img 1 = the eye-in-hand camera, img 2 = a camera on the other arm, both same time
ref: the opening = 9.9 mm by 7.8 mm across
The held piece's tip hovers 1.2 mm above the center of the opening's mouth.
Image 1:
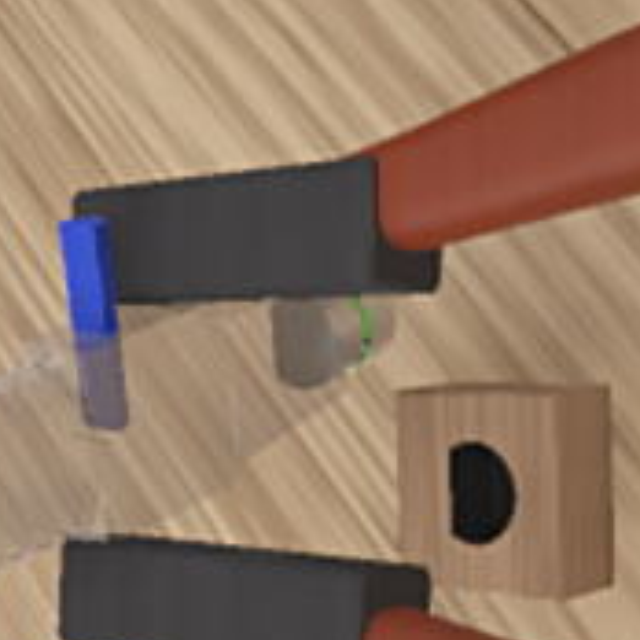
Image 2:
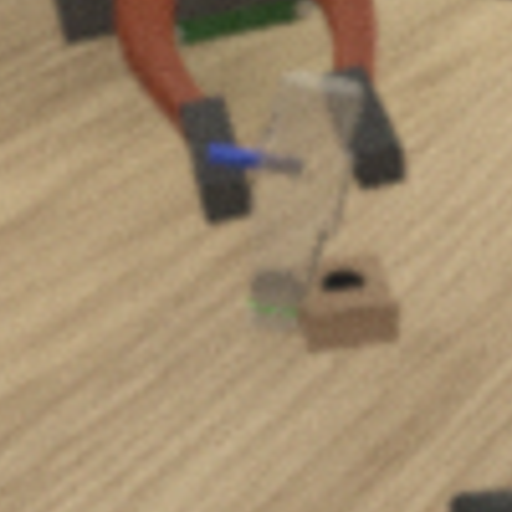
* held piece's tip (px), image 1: (358, 310)
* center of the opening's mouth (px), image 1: (473, 493)
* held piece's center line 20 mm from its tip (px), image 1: (225, 371)
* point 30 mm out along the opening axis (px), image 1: (256, 536)
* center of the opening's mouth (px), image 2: (342, 282)
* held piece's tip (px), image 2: (269, 323)
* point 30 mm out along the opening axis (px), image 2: (340, 156)
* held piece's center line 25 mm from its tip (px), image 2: (292, 215)
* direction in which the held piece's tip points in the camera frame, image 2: [-0.19, 0.85, 0.50]
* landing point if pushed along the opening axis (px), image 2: (269, 328)
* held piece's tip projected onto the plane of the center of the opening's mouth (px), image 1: (366, 310)

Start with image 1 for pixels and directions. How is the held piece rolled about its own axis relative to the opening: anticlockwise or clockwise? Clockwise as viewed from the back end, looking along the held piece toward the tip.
clockwise

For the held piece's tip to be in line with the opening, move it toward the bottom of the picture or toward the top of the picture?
down

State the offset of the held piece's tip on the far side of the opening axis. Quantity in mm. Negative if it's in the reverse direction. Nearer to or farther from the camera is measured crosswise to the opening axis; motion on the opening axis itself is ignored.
10.3

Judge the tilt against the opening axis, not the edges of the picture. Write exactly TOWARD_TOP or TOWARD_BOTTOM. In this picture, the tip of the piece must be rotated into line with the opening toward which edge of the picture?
TOWARD_BOTTOM

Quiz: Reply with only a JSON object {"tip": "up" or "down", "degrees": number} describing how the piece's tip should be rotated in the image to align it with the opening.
{"tip": "down", "degrees": 13}

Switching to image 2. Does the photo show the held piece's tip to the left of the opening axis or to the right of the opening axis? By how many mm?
15.2 mm left

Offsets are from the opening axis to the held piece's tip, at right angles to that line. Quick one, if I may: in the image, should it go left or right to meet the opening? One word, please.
right

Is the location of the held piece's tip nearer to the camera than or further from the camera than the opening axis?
nearer

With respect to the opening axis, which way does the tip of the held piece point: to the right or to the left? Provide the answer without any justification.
left

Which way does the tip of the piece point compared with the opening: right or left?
Left
